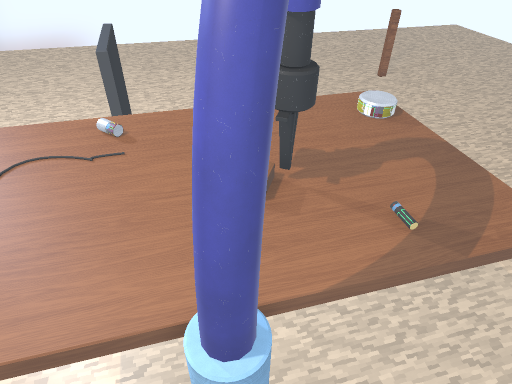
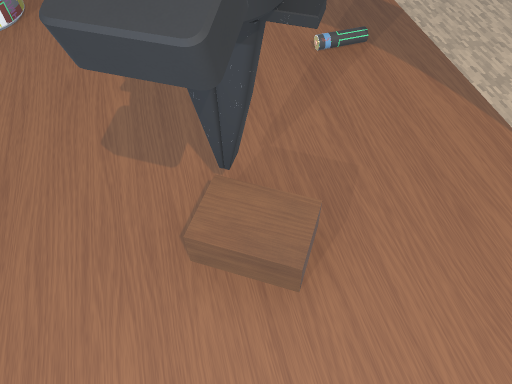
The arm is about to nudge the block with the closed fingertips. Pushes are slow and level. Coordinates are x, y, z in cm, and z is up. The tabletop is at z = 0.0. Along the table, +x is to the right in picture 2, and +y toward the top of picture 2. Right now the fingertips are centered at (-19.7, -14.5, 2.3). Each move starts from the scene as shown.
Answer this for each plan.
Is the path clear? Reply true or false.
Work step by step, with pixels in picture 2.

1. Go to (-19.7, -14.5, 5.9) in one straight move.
Path of the gripper's tip: (228, 161) to (224, 121)
Height above the table: 2.3 cm to 5.9 cm
Nothing is in the way.
Answer: true

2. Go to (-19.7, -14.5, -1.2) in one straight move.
Path of the gripper's tip: (228, 161) to (232, 192)
Height above the table: 2.3 cm to -1.2 cm
After 2.4 cm, a finger hits the table at (224, 189).
Answer: false
